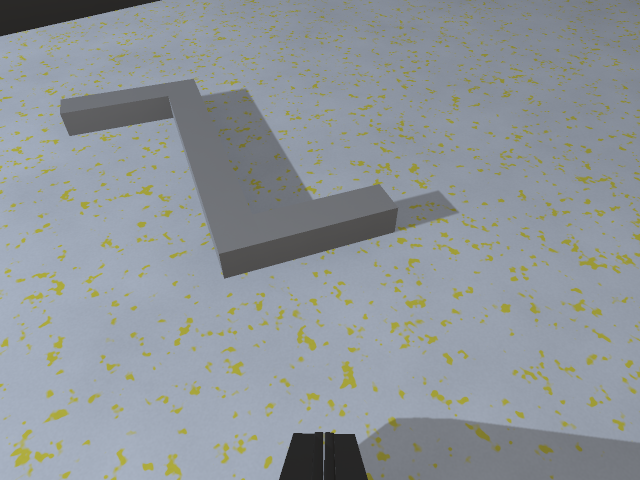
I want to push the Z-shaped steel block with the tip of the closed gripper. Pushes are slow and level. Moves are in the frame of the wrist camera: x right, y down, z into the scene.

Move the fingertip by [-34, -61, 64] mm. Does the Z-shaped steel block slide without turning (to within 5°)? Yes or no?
Yes

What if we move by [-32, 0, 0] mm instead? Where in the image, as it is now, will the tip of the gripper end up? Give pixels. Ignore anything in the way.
[188, 461]
